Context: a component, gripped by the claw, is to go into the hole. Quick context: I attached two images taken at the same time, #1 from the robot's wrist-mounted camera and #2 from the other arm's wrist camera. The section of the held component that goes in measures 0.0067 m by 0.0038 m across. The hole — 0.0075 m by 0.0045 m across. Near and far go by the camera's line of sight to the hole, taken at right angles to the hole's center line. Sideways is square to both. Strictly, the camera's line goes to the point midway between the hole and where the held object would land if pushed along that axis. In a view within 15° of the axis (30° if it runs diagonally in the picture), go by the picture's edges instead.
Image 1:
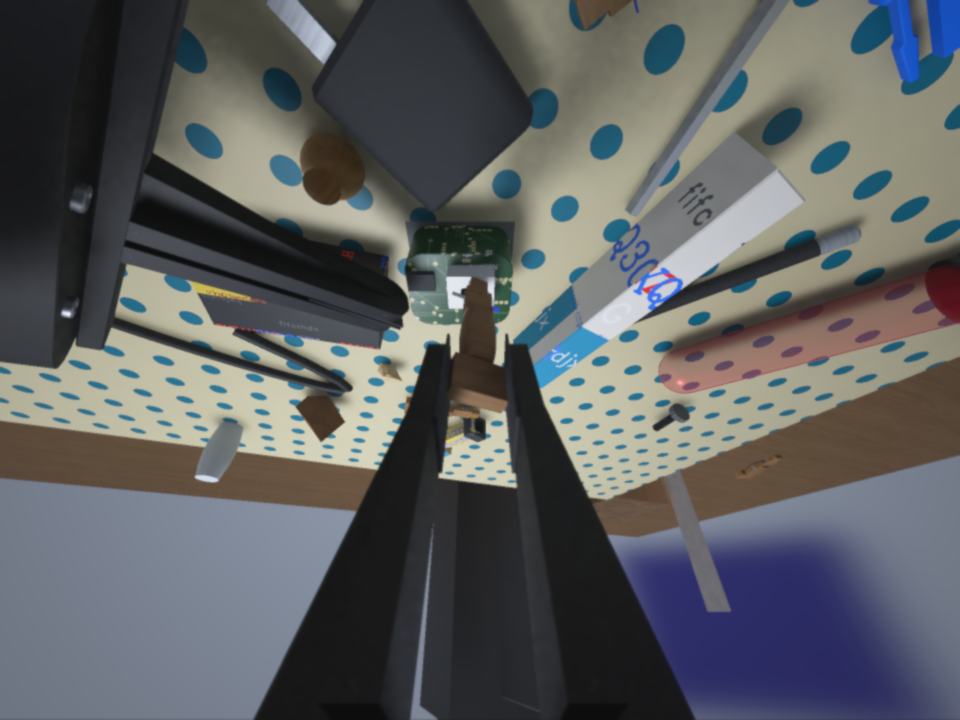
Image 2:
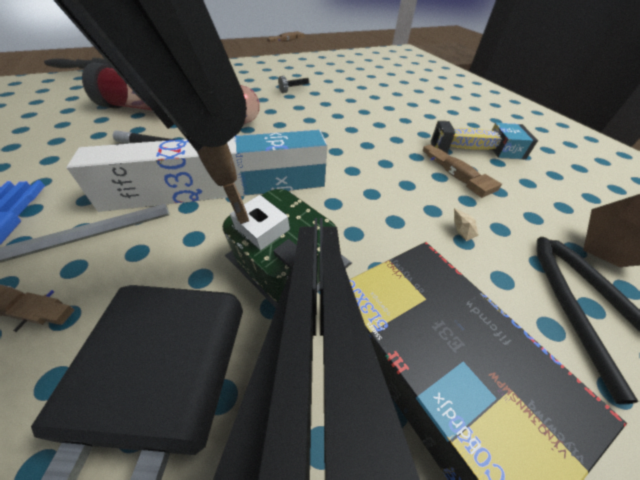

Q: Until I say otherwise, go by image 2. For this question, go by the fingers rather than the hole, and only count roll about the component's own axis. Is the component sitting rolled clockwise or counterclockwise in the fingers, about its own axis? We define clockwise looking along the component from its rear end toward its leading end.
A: Clockwise
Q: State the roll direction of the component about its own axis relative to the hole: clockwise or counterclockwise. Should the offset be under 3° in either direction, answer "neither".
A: Clockwise
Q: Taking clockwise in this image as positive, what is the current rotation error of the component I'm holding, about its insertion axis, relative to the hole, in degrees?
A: +23°
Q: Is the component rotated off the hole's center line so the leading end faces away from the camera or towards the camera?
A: Away
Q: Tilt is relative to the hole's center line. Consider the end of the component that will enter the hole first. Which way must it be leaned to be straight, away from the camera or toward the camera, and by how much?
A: Toward the camera, 2°
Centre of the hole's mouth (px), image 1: (470, 293)
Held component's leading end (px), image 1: (478, 283)
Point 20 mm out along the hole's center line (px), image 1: (469, 328)
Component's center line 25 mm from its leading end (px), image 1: (477, 324)
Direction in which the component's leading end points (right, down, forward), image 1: [0.00, -0.69, 0.73]
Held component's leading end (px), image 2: (243, 217)
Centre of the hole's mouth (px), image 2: (258, 215)
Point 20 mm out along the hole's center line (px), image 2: (246, 173)
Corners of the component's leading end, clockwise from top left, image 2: (236, 212), (246, 209), (250, 221), (240, 225)
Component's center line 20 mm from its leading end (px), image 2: (225, 177)
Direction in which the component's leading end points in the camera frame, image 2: [0.07, 0.59, 0.81]
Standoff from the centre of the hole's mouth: 0.5 mm
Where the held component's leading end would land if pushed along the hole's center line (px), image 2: (243, 218)
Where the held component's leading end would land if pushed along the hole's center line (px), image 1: (478, 282)
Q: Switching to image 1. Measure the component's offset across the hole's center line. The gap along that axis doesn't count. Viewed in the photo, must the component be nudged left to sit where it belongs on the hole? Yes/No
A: Yes
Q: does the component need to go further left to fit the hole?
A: yes
